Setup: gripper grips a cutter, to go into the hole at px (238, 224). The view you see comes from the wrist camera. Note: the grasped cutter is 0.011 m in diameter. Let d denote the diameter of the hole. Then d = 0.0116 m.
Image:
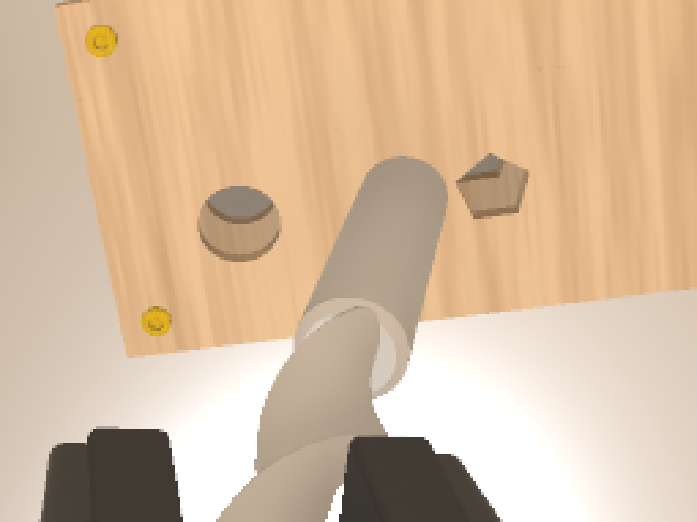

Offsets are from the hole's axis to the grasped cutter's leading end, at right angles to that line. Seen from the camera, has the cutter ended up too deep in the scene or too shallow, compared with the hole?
Too shallow
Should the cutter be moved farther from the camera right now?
Yes
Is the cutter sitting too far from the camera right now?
No
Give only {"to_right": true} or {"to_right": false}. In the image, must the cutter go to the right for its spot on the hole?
{"to_right": false}
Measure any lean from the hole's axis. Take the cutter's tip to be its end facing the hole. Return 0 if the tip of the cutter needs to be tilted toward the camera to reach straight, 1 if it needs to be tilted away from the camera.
0
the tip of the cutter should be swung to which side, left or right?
left
